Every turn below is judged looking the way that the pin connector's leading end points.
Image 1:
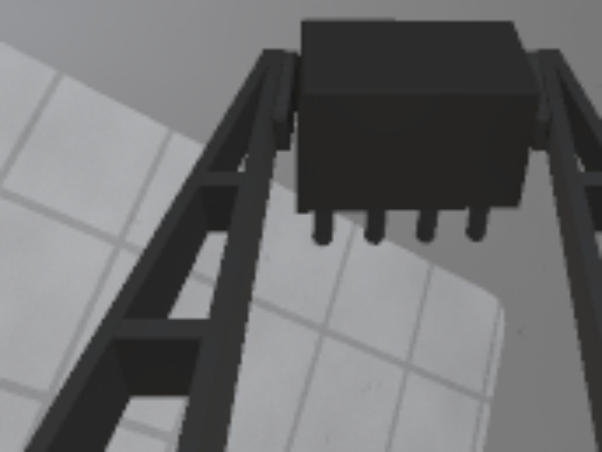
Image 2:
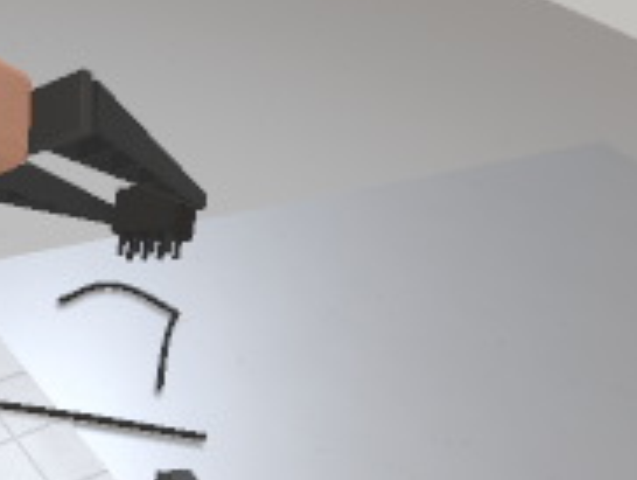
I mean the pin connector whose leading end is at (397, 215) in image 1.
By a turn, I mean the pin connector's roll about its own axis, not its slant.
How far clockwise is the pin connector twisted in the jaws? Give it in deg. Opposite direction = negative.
-7
